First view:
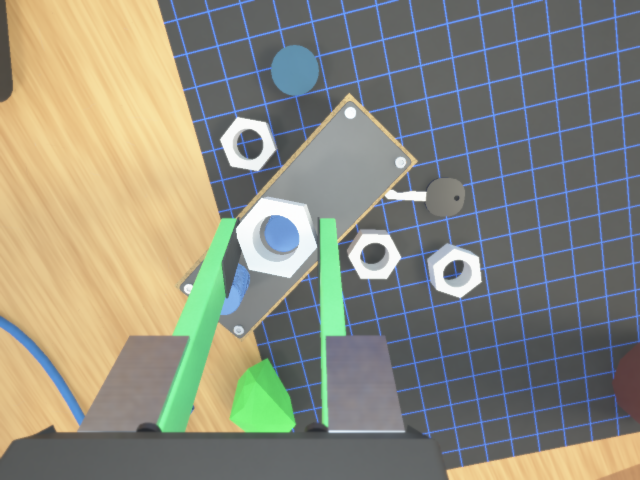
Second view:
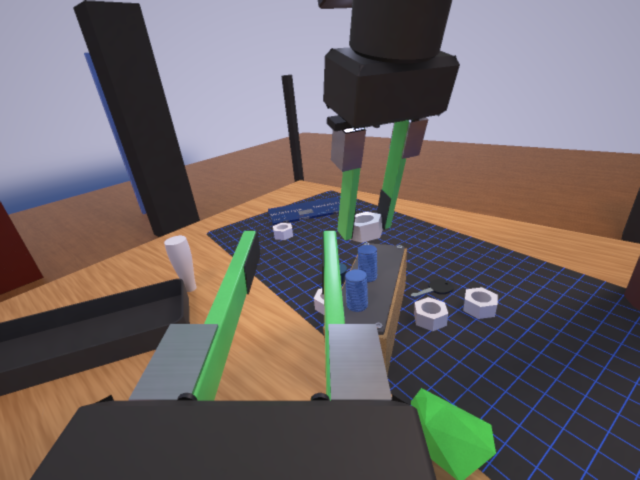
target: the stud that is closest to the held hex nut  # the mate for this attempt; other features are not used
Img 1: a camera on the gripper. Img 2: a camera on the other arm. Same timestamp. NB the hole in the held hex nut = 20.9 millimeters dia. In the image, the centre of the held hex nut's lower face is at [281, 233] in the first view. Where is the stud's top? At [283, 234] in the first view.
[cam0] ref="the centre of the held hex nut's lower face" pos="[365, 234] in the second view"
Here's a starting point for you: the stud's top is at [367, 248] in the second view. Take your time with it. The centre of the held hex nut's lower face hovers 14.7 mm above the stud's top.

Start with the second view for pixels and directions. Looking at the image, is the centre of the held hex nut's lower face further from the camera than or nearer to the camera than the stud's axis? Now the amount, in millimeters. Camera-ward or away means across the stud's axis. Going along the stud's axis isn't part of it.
Further, 3.3 mm
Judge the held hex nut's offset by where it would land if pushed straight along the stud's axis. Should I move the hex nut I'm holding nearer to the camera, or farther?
I should move it nearer.
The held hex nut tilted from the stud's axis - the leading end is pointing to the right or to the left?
Right
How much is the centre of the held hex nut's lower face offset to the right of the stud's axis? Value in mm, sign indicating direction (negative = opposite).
-1.6
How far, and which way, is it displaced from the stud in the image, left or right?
1.6 mm left
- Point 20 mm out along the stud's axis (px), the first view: [279, 243]
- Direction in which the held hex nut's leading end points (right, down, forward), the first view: [0.06, -0.14, 0.99]
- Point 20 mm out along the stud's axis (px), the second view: [366, 231]
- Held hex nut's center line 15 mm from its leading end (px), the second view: [363, 220]
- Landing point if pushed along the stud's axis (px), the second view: [365, 247]
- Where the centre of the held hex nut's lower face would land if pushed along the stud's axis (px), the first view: [283, 227]
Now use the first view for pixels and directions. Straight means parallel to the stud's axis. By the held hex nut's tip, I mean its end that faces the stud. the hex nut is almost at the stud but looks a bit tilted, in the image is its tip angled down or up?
its tip is angled down.
